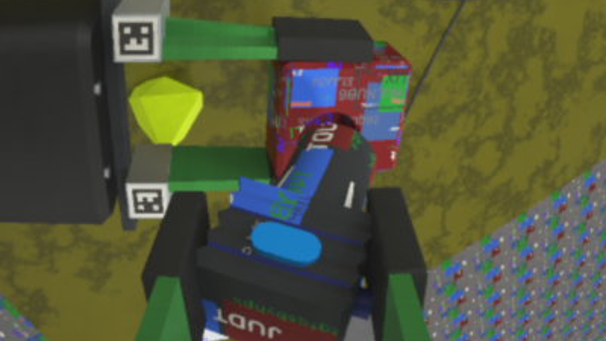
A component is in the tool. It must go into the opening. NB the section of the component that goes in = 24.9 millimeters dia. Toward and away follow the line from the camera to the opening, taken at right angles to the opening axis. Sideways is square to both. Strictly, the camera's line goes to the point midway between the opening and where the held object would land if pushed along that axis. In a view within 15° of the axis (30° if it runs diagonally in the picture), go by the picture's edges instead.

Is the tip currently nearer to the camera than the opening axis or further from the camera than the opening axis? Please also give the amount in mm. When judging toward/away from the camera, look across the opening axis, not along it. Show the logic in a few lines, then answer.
Tip at [337, 155], opening at [329, 141]
Gap along the axis ≈ 36.9 mm
Pushed straight in, it lands at [307, 103]
Its miss has a component of 44.0 px nearer to the camera
Scale that way ≈ 2.28 px/mm
Offset = 44.0 / 2.28 = 19.3 mm
=> 19.3 mm nearer
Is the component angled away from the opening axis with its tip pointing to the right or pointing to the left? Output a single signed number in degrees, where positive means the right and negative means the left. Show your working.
Tip at [337, 155]
50 mm back along its center line: [283, 282]
If it were straight, that would be at [399, 262]
The difference has a component of 111.9 px to the left
At about 4.16 px/mm, that's 111.9 / 4.16 = 26.9 mm
Its tail end leans asin(26.9 / 50) = 33° that way, so its tip points to the right
=> 33
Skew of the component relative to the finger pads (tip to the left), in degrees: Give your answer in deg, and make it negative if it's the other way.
-19
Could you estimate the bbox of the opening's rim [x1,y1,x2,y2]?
[297, 112, 360, 169]
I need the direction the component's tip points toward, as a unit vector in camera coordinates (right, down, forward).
[0.29, -0.61, 0.74]
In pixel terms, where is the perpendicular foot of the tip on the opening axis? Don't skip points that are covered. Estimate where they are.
[360, 196]
